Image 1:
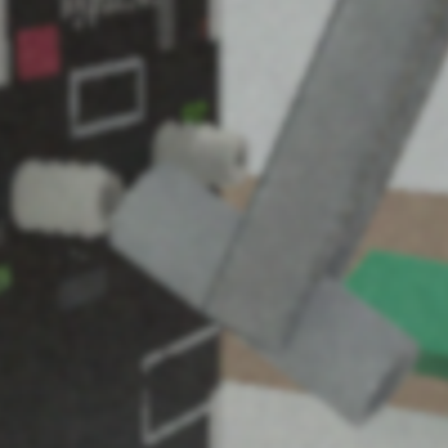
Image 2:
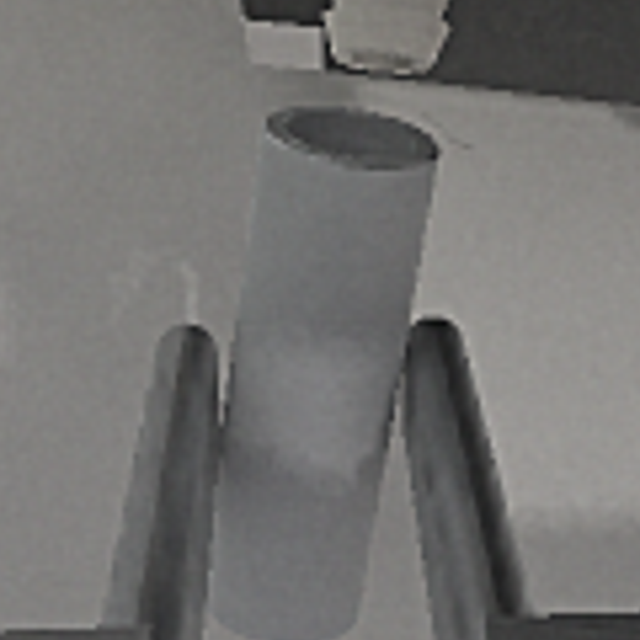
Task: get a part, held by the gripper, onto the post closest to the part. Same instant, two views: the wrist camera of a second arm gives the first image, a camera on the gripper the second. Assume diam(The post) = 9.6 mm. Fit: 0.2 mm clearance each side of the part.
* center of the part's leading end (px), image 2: (351, 134)

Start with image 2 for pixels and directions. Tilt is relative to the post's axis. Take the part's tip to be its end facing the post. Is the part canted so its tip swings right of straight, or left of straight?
Right

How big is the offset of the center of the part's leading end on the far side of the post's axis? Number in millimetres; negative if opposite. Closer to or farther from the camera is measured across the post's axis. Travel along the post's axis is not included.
-1
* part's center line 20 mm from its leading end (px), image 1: (258, 289)
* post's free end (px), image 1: (110, 202)
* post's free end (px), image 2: (382, 61)

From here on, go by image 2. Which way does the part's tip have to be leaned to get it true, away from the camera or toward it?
Away

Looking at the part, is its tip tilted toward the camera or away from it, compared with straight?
toward
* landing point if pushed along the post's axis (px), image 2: (359, 57)
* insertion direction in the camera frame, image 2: [0.11, -0.99, 0.08]
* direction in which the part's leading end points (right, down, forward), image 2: [0.13, -0.90, -0.41]
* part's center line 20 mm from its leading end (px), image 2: (315, 373)
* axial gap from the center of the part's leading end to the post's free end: 6 mm
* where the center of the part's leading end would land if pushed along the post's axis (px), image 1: (103, 200)
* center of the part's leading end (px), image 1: (142, 204)
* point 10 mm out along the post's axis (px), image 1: (175, 208)
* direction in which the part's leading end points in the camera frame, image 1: [-0.71, -0.60, 0.37]
